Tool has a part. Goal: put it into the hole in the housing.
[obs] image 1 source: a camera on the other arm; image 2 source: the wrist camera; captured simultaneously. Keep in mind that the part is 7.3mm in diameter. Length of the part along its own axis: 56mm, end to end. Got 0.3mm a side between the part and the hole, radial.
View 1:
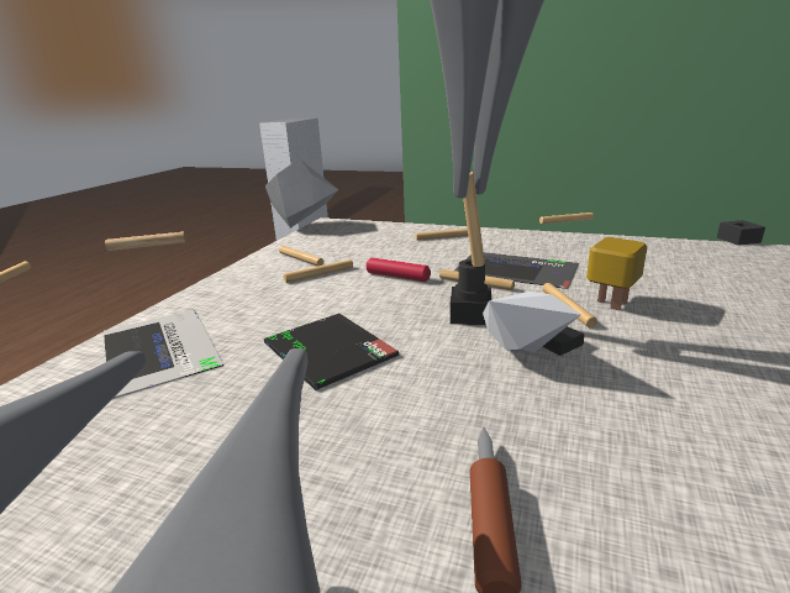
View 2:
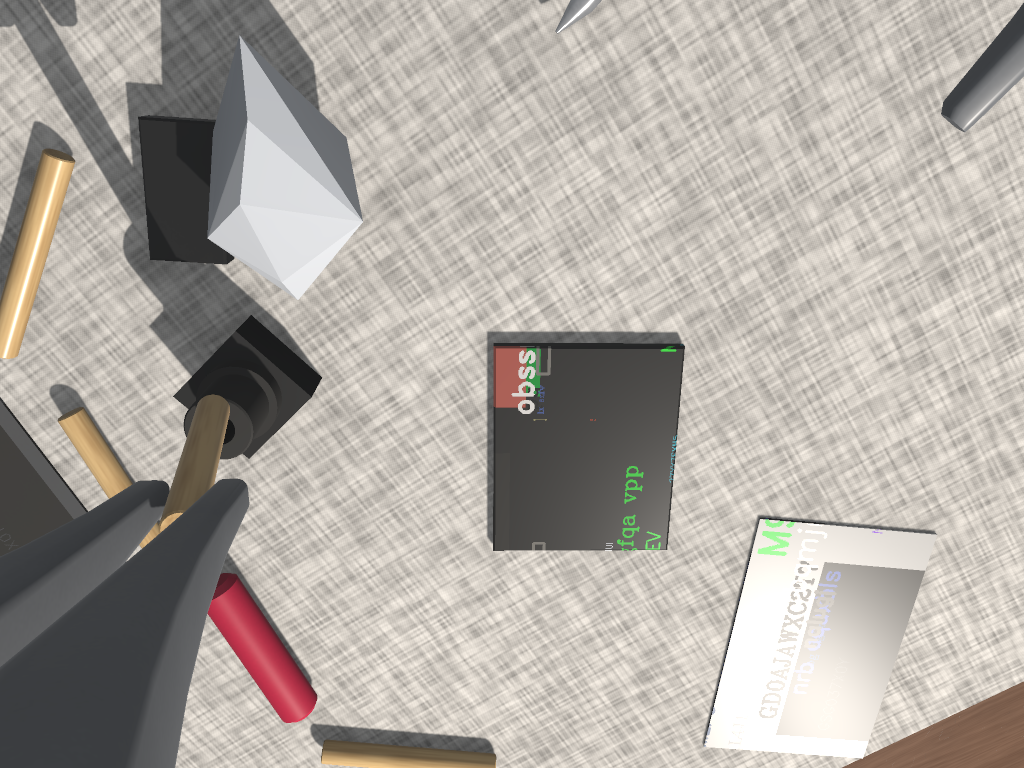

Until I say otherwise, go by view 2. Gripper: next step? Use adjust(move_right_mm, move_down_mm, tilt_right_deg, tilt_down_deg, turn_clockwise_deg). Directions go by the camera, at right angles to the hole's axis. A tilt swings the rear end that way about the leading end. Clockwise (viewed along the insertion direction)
adjust(0.1, 5.5, -12, 0, 0)
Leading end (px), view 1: [478, 264]
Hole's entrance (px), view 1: [471, 263]
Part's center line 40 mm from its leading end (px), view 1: [470, 200]
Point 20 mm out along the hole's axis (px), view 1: [472, 231]
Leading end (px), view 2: [213, 408]
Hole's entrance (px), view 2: [218, 429]
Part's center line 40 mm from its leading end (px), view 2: [192, 488]
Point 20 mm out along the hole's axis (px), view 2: [189, 467]
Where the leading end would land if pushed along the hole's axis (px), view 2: [214, 407]
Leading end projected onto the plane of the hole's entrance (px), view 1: [478, 265]
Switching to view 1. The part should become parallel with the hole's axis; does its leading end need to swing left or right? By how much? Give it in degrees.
Left, 8°
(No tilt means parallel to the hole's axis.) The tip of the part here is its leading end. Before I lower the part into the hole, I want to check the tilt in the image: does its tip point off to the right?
Yes
